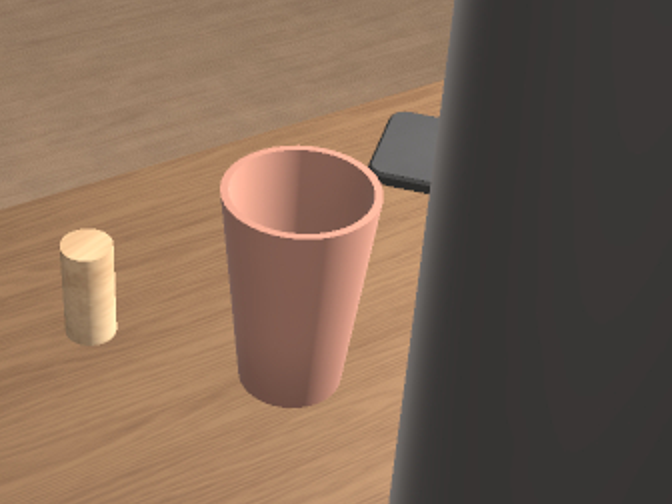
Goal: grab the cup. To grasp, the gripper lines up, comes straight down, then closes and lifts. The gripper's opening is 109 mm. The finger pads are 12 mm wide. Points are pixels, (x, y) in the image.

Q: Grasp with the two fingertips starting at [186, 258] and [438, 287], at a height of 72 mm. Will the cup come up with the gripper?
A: Yes.
